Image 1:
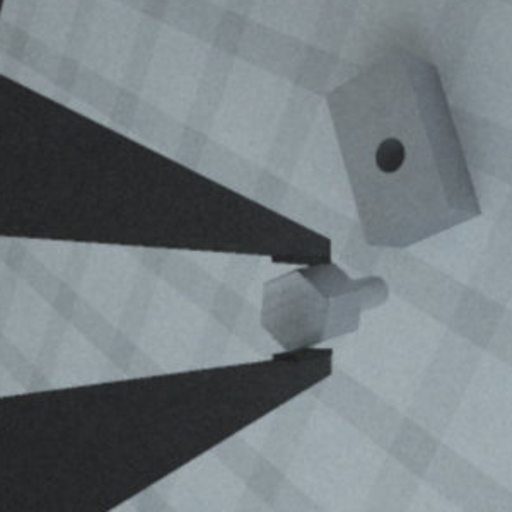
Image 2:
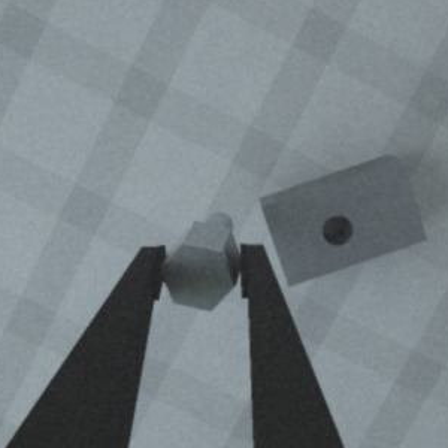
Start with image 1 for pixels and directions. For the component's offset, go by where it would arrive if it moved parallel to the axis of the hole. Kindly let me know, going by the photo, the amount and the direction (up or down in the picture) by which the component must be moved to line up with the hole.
Up, 37.1 mm
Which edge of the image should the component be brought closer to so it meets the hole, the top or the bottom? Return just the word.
top
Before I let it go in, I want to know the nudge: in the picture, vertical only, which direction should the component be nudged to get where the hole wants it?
Up
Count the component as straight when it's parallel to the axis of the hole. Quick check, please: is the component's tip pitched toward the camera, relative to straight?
No
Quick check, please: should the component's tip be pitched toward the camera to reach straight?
Yes
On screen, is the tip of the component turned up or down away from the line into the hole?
up
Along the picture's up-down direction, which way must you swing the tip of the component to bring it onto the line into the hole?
Downward
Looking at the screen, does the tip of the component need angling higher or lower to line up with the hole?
Lower
